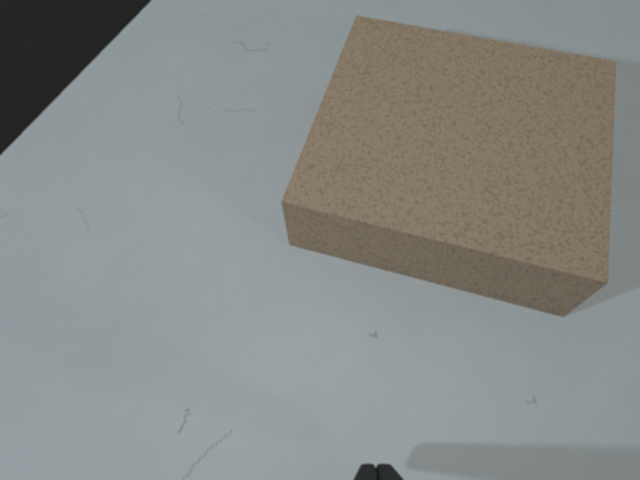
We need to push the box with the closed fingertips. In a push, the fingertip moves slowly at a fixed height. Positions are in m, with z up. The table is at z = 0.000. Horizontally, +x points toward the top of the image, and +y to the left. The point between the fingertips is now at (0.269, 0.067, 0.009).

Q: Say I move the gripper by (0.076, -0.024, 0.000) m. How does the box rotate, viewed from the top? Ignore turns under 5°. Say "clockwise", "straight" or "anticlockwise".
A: straight
